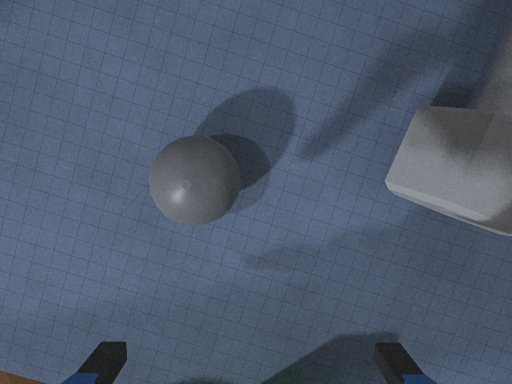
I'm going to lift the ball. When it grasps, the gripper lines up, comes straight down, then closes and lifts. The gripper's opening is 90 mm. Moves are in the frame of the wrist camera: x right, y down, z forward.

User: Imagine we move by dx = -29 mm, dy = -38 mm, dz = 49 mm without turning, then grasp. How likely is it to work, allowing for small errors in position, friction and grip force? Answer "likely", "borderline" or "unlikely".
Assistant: unlikely

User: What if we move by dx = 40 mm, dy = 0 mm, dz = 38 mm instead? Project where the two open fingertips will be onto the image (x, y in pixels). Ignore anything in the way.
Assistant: [242, 312] and [428, 313]

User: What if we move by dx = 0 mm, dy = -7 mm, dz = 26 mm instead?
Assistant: [150, 306] and [353, 307]

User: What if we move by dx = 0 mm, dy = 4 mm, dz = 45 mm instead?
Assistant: [162, 314] and [341, 315]

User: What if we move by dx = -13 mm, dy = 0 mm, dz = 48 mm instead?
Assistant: [138, 305] and [314, 305]

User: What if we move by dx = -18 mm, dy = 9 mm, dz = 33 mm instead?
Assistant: [116, 336] and [309, 337]

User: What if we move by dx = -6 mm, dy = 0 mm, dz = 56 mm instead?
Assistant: [156, 300] and [324, 300]
